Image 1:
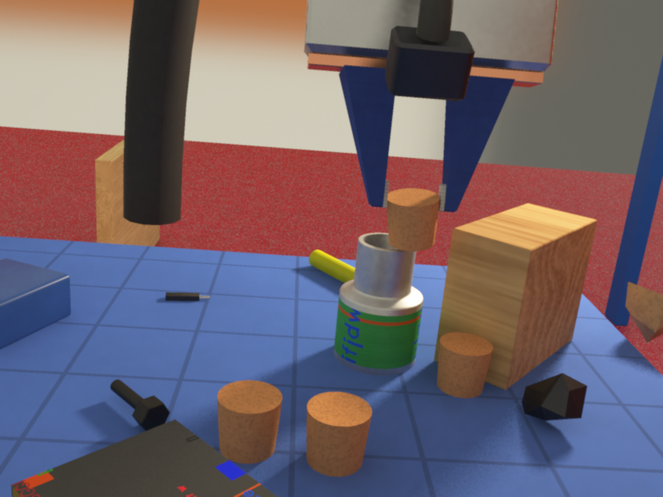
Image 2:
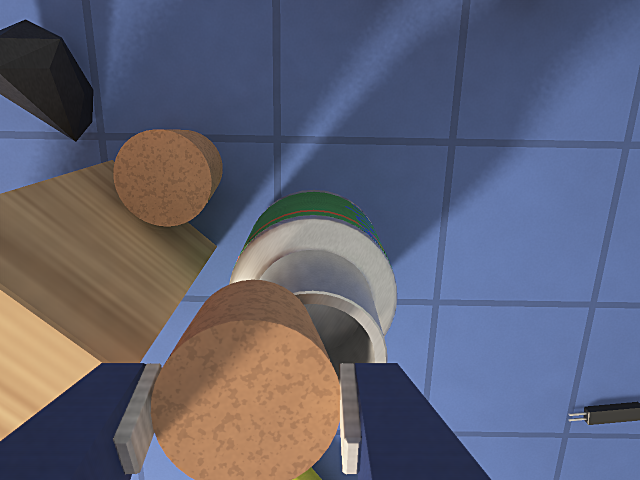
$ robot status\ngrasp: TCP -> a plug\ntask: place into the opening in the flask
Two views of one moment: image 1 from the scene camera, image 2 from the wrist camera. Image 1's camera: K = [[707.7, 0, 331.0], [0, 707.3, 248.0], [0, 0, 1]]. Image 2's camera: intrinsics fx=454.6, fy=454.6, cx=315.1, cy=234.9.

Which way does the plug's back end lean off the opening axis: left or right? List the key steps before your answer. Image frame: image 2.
Leading end at [253, 337]
20 mm back along its center line: [249, 388]
If it were straight, that would be at [237, 399]
The difference has a component of 11.5 px right
At about 6.22 px/mm, that's 11.5 / 6.22 = 1.8 mm
Its back end leans asin(1.8 / 20) = 5° that way, so its leading end points left
Answer: right
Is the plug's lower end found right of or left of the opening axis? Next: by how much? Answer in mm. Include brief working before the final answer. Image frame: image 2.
Leading end at [253, 337], opening at [312, 361]
Gap along the axis ≈ 2.9 mm
Pushed straight in, it lands at [255, 330]
Its miss has a component of 60.3 px left
Scale that way ≈ 4.71 px/mm
Offset = 60.3 / 4.71 = 12.8 mm
Answer: 12.8 mm left
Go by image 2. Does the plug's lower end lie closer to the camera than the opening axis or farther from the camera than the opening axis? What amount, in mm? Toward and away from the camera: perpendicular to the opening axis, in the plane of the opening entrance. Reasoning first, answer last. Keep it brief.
Image 2: leading end at [253, 337], opening at [312, 361]
Image 1: leading end at [411, 242], opening at [387, 241]
Let g be the gap along the axis, d the offset away from image 2's camera, and s the offset to the right in image 2
s ≈ -12.8 mm
In image 2 it looks -4.6 mm out along the axis: 0.53 g + 0.84 d + 0.1 s = -4.6
In image 1 it looks 1.2 mm out along the axis: 0.95 g + 0.3 d - 0.01 s = 1.2
Solving: g = 3.0 mm, d = -5.8 mm
Answer: 5.8 mm closer
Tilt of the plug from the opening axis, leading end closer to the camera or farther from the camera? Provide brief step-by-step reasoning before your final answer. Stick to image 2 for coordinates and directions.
Leading end at [253, 337]
20 mm back along its center line: [249, 388]
If it were straight, that would be at [237, 399]
The difference has a component of 11.3 px closer to the camera
At about 5.29 px/mm, that's 11.3 / 5.29 = 2.1 mm
Its back end leans asin(2.1 / 20) = 6° that way, so its leading end points farther from the camera
Answer: farther
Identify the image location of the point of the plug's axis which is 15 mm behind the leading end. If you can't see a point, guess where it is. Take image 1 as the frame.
[412, 216]
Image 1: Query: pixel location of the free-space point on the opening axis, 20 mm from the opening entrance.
[391, 206]
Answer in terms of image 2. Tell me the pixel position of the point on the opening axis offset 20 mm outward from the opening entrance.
[311, 425]
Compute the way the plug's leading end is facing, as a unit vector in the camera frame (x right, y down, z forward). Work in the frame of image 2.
[-0.11, -0.20, 0.98]
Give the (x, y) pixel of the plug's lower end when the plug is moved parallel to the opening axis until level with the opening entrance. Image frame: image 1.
[410, 247]
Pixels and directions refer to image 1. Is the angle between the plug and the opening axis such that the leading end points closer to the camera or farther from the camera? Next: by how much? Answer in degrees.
6° farther
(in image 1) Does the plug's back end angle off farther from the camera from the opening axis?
no
